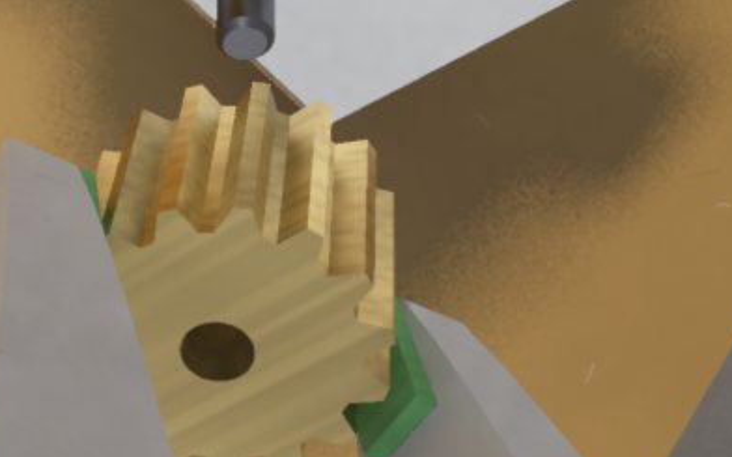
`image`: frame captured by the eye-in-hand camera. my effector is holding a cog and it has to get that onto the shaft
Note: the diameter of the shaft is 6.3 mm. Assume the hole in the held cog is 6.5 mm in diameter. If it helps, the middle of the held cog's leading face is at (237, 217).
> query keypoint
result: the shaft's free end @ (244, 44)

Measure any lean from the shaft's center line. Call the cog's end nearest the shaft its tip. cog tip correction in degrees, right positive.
-4
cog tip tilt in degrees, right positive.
4
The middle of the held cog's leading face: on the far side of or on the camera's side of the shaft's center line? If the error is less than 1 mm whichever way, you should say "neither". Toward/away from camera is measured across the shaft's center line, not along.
neither
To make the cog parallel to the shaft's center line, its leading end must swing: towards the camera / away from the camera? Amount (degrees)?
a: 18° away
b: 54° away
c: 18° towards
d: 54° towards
c
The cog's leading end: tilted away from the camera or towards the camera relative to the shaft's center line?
Away
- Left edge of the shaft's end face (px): (222, 44)
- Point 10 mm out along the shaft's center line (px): (243, 111)
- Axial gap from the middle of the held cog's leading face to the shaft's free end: 24 mm
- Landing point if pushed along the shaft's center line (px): (241, 47)
